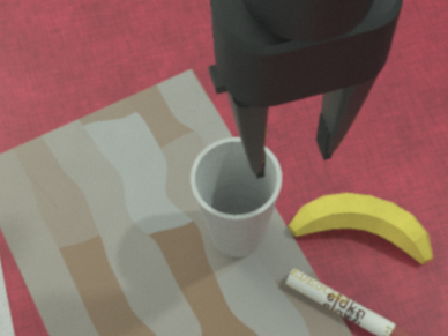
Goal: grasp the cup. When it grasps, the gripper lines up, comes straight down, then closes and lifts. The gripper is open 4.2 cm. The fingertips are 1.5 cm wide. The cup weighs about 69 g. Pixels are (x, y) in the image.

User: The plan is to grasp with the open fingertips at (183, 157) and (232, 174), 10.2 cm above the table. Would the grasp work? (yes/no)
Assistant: yes
